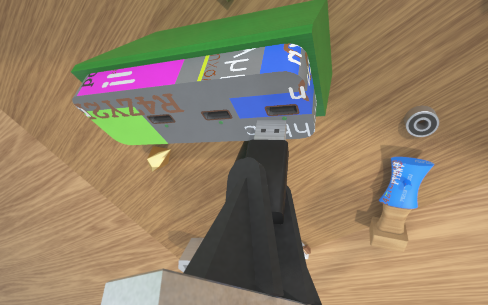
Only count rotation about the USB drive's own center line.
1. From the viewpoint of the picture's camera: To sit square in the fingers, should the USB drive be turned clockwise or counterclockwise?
counterclockwise
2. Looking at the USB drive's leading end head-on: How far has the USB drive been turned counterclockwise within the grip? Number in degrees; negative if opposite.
25
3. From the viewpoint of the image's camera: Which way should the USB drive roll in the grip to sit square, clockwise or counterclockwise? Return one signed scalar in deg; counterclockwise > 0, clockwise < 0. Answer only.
25
